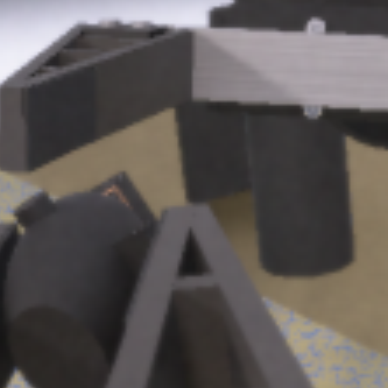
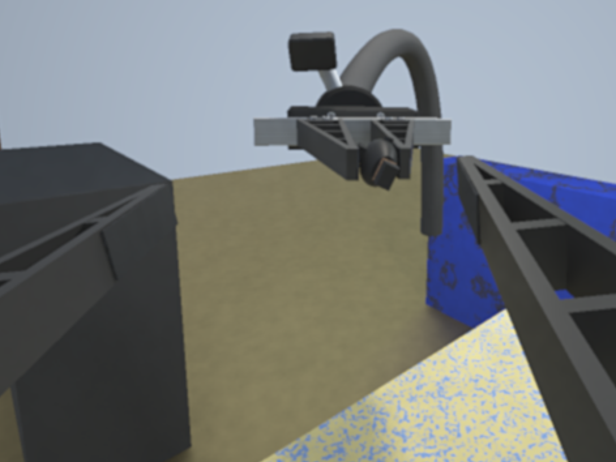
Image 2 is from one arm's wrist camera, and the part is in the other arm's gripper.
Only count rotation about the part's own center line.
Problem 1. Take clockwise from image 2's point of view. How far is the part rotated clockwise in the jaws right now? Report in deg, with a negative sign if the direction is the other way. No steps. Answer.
25
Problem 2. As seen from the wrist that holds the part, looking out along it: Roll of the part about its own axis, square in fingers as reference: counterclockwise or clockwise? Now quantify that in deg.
counterclockwise, 25°
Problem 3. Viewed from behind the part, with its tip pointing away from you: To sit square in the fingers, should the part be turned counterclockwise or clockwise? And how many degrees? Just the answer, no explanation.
clockwise, 25°
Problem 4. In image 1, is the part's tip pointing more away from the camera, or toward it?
away
